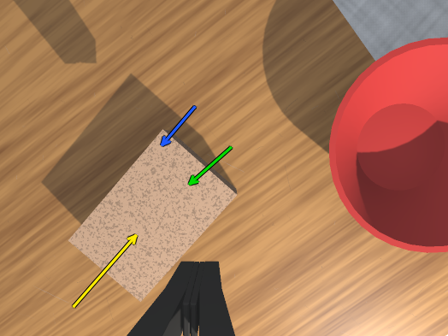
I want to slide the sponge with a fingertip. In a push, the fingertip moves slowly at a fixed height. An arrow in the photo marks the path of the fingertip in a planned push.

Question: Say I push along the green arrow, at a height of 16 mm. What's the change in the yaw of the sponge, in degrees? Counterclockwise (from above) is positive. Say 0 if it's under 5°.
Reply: 0
